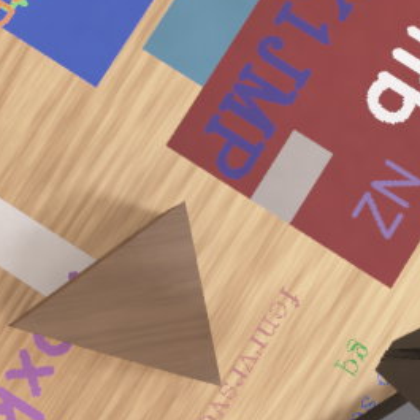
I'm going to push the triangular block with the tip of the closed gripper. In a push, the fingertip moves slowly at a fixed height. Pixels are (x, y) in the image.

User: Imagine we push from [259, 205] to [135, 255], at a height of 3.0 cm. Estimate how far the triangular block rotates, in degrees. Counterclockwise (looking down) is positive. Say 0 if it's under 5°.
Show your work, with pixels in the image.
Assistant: In the image, it goes mostly left.
The center of mass is at [129, 304]. Projected to the push's height, it's at [134, 304].
The push's line passes above the center of mass.
Pushing left, above the center of mass, turns it counterclockwise.
Answer: 34
